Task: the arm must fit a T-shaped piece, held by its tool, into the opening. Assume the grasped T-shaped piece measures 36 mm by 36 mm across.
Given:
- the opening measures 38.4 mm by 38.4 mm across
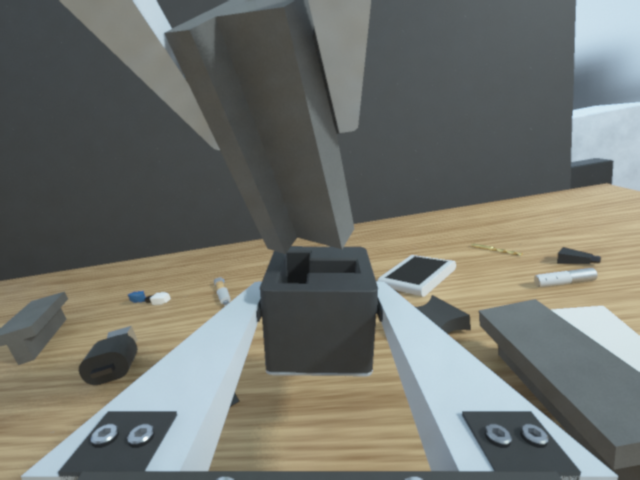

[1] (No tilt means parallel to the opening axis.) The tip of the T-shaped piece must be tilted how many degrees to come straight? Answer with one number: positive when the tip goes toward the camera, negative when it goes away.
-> +25°
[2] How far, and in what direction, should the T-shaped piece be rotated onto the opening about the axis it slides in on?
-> 30 degrees counterclockwise
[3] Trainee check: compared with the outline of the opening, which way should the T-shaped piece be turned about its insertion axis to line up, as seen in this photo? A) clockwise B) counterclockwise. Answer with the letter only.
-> B
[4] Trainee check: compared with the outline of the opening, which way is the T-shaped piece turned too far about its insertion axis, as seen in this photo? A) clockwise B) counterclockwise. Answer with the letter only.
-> A
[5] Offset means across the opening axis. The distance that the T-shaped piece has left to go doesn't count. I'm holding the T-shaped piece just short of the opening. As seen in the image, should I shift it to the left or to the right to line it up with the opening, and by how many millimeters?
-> To the right, 1.9 mm
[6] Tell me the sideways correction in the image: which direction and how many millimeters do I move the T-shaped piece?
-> Right, 1.9 mm
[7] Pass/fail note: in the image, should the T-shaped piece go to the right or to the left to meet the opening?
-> To the right
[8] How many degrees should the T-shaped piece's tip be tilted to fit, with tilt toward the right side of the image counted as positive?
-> -12°
